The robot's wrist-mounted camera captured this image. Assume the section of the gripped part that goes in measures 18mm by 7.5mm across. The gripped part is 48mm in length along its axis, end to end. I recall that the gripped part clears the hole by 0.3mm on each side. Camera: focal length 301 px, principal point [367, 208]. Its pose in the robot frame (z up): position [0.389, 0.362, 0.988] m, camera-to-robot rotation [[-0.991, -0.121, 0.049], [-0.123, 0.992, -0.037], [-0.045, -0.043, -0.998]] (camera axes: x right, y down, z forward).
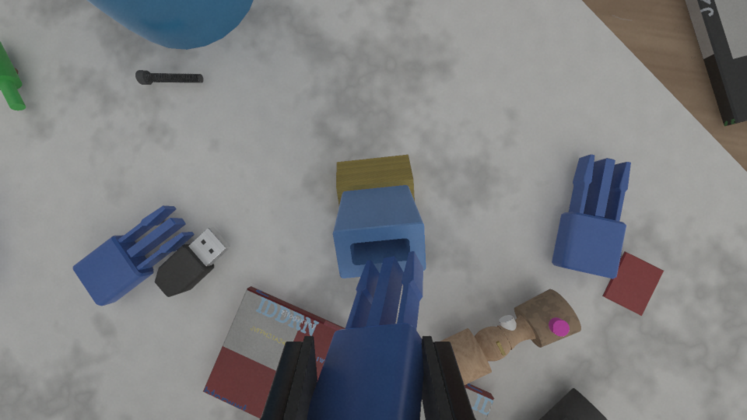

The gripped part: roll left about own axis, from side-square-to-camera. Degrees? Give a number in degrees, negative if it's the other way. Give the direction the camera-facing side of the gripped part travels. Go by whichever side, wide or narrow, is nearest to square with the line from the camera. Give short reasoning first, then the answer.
Across its tip, its midline runs from [371, 269] to [418, 259]
Square to the camera, that would run from [368, 258] to [420, 270]
So it's rolled about 33° left
Answer: +33
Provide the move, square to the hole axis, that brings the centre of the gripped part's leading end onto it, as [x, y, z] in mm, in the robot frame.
[4.4, -2.0, 1.3]
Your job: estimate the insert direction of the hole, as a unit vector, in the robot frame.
[0.09, -0.40, -0.91]
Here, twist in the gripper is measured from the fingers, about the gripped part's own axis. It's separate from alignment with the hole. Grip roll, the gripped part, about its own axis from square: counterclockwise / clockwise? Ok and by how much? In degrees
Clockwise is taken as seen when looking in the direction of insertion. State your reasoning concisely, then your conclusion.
Across its tip, its midline runs from [371, 269] to [418, 259]
Square in the fingers, that would run from [368, 260] to [420, 269]
So it's rolled about 28° counterclockwise
Answer: Counterclockwise, 28°
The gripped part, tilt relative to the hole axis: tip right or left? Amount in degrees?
Right, 15°
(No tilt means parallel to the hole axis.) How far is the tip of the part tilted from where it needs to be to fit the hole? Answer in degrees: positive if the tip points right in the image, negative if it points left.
+15°
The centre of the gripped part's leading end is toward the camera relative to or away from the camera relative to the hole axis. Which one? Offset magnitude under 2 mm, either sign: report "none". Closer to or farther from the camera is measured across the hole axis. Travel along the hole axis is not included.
Away
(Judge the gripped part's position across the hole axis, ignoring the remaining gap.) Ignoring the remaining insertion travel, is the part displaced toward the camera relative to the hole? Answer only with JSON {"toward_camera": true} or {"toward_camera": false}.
{"toward_camera": false}
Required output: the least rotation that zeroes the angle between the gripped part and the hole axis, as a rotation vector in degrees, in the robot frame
[15, -10, 6]
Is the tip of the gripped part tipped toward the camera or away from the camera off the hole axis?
Toward
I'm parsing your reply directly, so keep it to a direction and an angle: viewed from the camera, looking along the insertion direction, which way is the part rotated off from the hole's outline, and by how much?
counterclockwise 20°
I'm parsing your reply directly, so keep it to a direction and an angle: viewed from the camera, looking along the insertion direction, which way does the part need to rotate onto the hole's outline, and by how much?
clockwise 20°
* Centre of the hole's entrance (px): [380, 252]
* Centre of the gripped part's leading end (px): [394, 264]
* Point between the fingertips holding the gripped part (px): [367, 357]
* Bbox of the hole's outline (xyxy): [349, 237, 410, 265]
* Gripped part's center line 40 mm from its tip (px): [364, 405]
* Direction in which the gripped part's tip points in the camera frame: [0.22, -0.57, 0.79]
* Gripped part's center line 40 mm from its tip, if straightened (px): [411, 382]
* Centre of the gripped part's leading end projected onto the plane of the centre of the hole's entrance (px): [393, 259]
